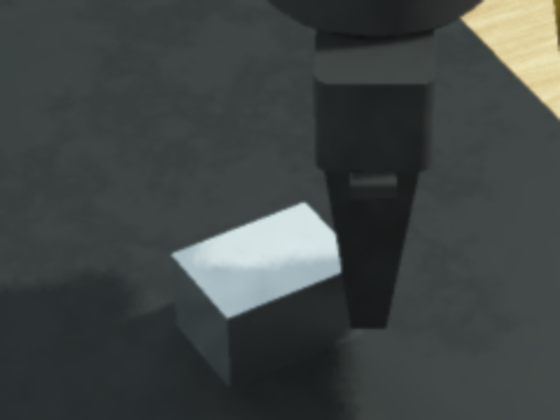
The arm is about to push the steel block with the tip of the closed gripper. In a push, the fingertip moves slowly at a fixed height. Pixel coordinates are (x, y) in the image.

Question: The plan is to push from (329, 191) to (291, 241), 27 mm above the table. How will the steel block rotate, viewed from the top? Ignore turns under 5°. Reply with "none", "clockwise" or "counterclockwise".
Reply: none
